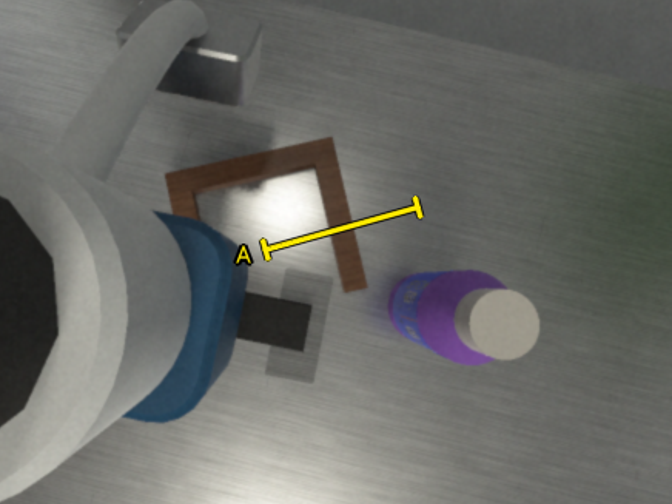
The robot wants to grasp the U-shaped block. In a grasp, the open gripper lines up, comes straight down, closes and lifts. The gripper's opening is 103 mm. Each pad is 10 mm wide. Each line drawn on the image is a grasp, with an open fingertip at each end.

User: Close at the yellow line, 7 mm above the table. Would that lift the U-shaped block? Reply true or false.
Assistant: true
